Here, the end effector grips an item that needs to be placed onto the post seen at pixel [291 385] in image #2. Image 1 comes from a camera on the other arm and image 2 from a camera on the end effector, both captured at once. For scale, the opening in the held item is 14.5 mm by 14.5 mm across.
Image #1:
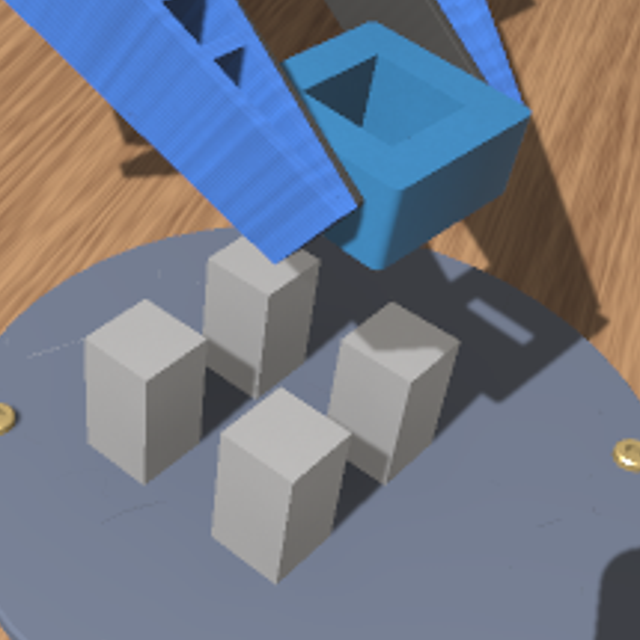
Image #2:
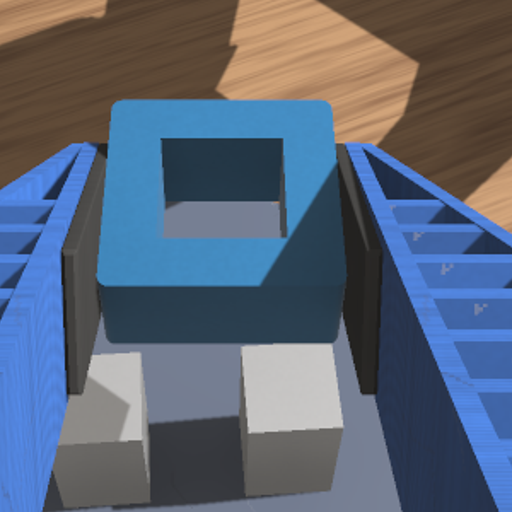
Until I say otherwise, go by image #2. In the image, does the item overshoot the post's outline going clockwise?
Yes.
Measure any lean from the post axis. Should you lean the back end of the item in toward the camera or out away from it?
toward
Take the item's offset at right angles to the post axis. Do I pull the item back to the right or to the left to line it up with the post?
right
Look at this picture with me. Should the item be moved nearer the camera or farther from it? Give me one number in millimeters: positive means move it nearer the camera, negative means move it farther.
-2.0 mm
